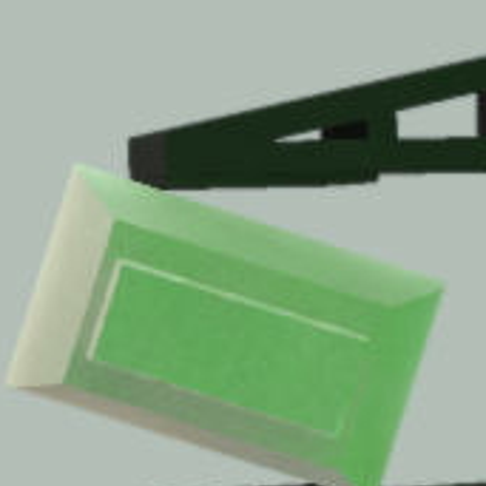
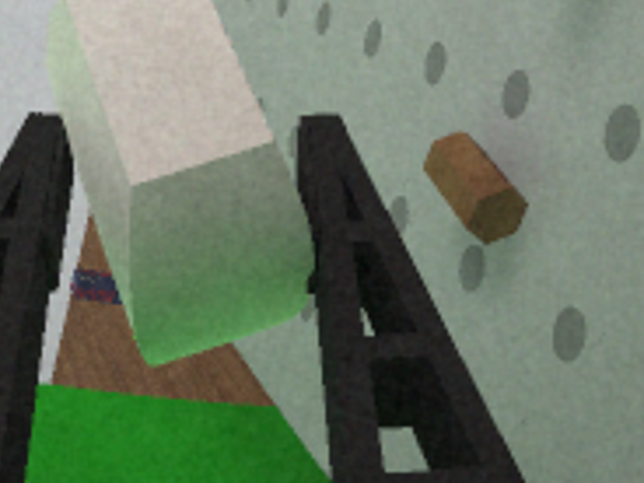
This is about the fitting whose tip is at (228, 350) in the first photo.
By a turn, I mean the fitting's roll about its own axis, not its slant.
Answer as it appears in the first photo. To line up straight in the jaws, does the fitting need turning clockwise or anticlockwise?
Anticlockwise
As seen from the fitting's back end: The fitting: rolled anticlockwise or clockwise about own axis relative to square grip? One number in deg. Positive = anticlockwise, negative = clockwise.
19.6
